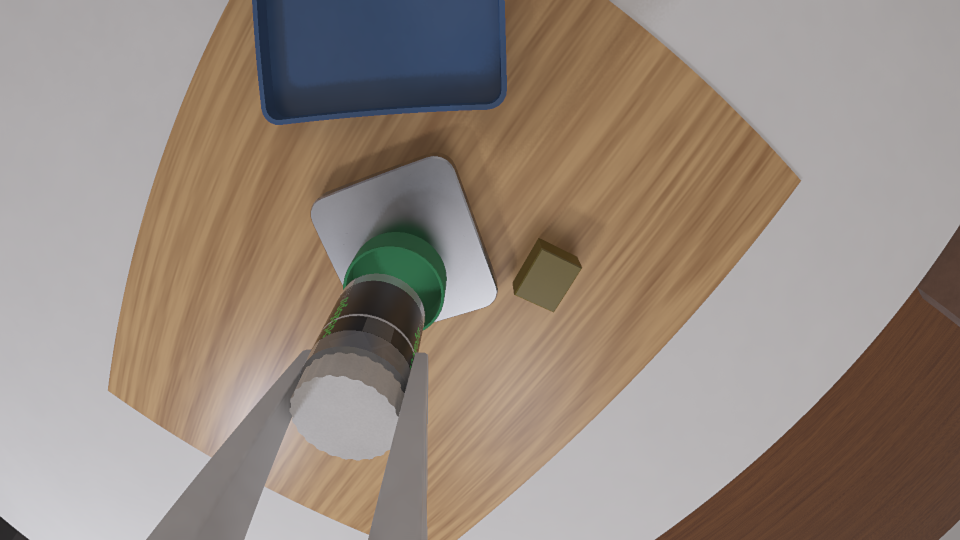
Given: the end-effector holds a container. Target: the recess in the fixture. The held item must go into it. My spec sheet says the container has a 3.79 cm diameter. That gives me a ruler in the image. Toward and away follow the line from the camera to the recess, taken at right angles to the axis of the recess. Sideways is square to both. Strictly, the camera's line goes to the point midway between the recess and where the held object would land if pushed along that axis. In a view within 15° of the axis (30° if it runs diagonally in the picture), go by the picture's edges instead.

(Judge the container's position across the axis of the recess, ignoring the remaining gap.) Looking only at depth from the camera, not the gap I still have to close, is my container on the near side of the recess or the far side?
It's on the near side.

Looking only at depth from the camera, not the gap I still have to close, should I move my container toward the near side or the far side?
Toward the far side.

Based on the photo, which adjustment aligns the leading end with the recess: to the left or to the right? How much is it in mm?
2.2 mm right

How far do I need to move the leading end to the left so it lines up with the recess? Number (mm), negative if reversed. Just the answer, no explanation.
-2.2
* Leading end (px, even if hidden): (381, 311)
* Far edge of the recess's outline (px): (379, 331)
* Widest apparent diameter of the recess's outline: 97 px
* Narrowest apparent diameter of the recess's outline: 84 px
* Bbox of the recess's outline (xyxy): [346, 248, 441, 334]
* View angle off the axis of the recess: 29 deg
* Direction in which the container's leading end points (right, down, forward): [0.00, -0.42, 0.91]
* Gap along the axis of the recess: 28.7 mm
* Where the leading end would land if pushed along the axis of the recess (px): (392, 282)
